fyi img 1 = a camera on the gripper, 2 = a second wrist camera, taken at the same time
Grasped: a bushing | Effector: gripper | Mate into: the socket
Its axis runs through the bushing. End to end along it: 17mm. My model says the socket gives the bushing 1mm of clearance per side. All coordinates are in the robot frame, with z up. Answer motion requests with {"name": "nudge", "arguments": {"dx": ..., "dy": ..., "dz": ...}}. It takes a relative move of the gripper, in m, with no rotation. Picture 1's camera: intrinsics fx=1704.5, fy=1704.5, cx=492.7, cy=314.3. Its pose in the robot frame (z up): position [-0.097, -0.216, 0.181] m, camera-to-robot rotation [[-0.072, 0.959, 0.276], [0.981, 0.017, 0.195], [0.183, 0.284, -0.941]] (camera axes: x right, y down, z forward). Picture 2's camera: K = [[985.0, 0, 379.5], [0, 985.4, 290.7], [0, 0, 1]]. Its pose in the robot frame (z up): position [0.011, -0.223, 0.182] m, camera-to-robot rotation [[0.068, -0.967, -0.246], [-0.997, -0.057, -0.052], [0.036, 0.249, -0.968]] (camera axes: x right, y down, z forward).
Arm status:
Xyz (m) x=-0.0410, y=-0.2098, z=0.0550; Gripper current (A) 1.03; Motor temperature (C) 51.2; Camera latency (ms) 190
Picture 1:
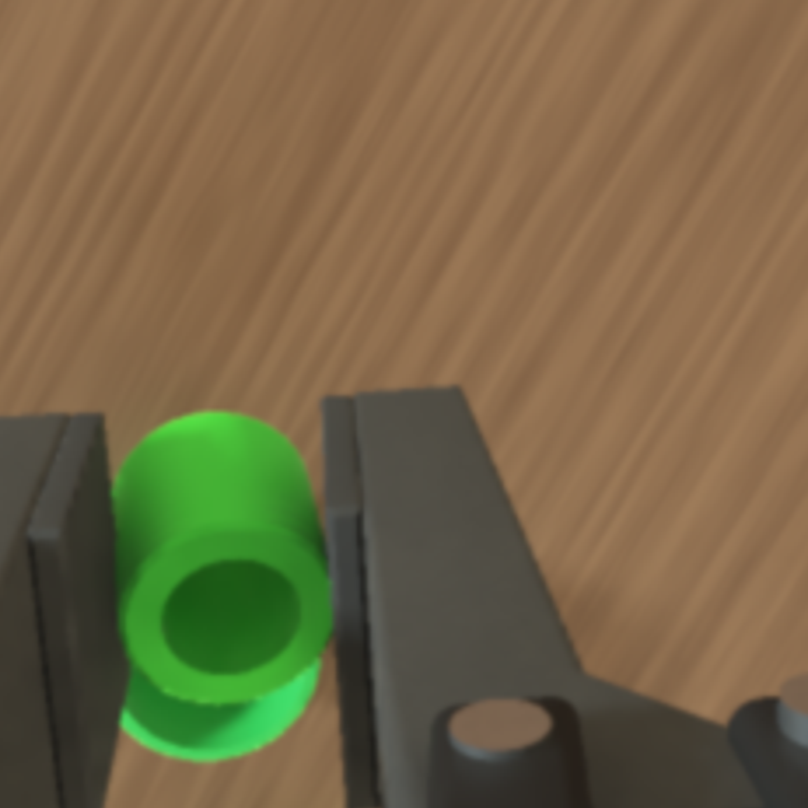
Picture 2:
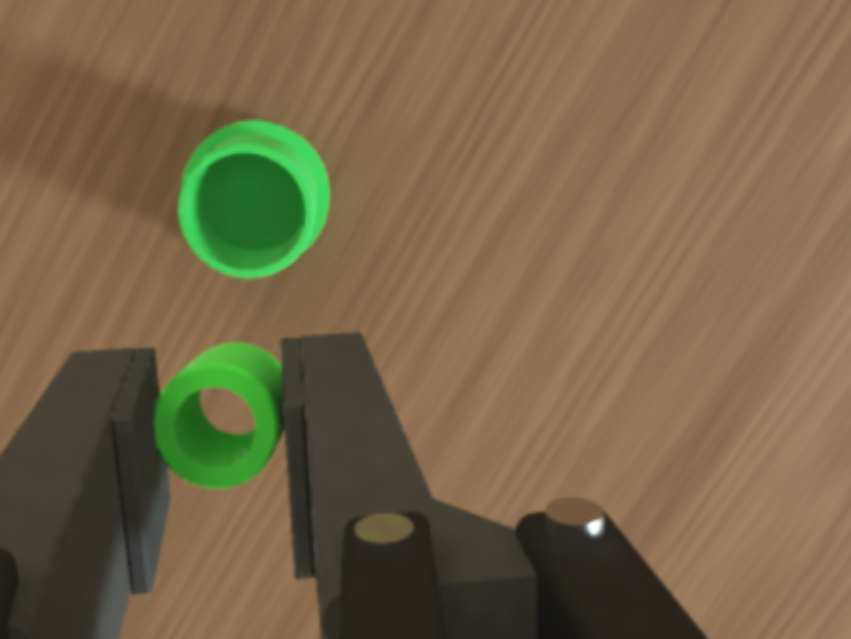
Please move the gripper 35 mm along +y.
{"name": "nudge", "arguments": {"dx": 0.0000, "dy": 0.0350, "dz": 0.0000}}

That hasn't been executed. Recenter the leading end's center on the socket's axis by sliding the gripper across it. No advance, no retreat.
{"name": "nudge", "arguments": {"dx": 0.0243, "dy": 0.0010, "dz": 0.0000}}
